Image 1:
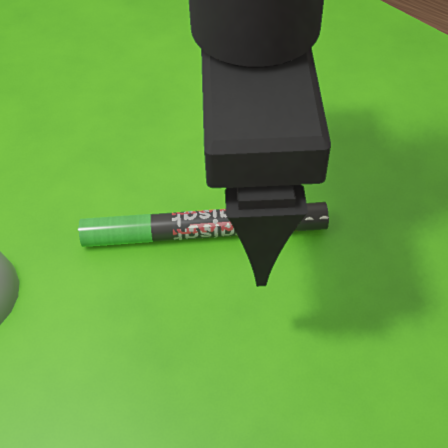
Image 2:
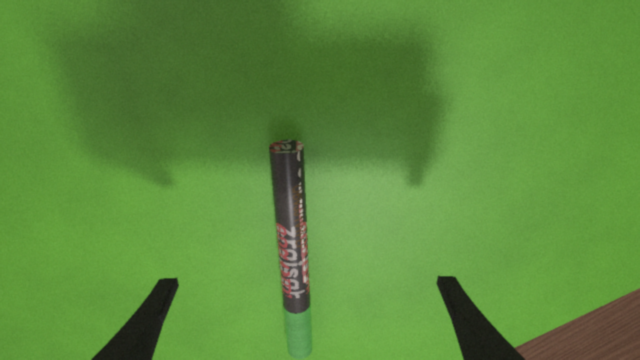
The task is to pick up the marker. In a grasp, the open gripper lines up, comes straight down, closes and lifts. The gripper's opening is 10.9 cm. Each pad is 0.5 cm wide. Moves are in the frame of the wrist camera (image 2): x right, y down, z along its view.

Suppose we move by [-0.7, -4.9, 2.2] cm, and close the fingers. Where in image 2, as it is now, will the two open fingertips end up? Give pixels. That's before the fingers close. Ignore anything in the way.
[180, 165] and [407, 165]

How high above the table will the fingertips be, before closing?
0.5 cm

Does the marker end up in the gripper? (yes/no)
yes

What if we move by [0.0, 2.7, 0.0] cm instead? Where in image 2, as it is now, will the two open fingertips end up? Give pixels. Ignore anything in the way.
[178, 346] and [436, 342]

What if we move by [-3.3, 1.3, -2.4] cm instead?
[59, 334] and [364, 330]
